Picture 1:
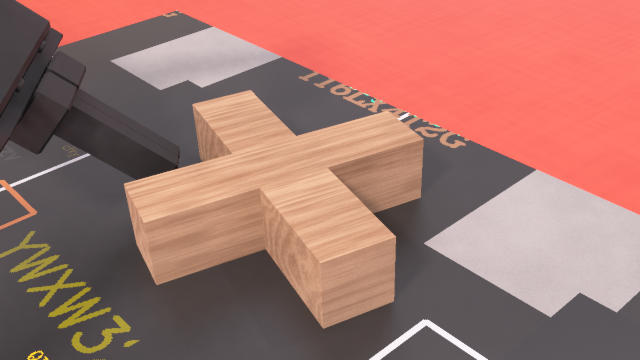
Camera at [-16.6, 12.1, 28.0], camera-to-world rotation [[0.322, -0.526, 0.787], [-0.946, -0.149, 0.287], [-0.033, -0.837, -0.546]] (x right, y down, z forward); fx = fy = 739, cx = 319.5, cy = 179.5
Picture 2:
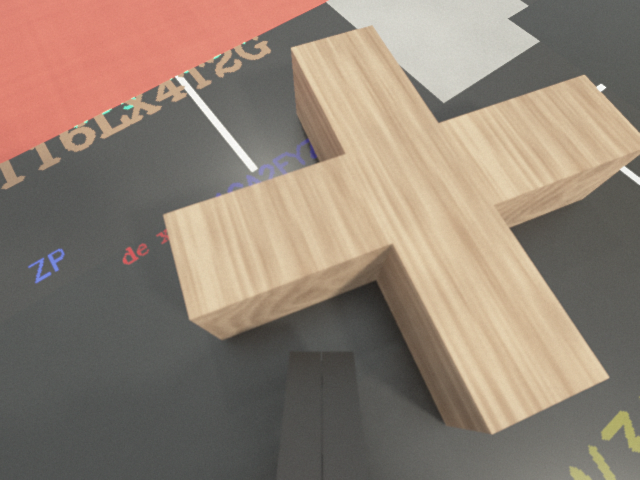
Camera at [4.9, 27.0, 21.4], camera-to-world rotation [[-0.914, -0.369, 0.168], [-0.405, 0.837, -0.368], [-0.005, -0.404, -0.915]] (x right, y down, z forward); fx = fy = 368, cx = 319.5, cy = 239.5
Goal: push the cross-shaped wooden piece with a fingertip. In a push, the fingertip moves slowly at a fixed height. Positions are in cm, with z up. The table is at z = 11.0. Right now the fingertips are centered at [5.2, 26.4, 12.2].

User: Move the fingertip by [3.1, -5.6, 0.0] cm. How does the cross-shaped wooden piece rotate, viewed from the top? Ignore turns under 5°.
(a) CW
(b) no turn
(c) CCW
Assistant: a
